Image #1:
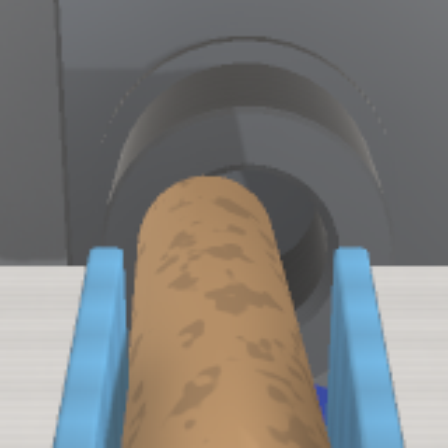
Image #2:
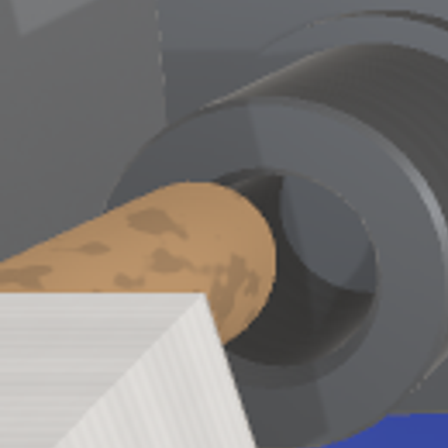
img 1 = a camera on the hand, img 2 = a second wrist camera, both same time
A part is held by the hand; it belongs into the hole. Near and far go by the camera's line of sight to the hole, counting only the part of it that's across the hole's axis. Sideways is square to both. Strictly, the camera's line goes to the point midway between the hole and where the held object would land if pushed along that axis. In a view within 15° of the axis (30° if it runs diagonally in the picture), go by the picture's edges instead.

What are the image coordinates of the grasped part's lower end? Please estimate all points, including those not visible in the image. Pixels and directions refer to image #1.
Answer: (205, 242)
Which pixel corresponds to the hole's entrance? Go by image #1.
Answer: (247, 254)
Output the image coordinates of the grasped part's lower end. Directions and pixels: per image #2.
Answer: (194, 263)
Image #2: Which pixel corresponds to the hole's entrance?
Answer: (268, 278)
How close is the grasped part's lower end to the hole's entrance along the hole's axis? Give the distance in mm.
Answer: 1.6 mm
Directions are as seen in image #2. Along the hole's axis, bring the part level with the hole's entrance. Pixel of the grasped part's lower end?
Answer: (216, 249)
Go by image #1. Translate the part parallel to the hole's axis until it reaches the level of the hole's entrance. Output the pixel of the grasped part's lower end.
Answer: (206, 230)
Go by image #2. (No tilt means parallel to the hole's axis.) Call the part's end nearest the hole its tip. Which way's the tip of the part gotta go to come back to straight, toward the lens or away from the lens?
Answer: Toward
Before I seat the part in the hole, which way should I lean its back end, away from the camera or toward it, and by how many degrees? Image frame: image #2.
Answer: Away from the camera, by 6 degrees.
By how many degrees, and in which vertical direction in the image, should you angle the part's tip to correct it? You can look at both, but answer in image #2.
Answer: 3° up
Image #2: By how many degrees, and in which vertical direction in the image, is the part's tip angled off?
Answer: 3° down
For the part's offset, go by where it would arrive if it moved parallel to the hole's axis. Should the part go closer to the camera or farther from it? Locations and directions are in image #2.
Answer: Closer
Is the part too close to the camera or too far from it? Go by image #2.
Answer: Too far
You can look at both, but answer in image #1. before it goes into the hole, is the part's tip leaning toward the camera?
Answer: no
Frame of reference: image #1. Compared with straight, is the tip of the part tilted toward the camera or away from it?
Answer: The tip is tilted 6° away from the camera.
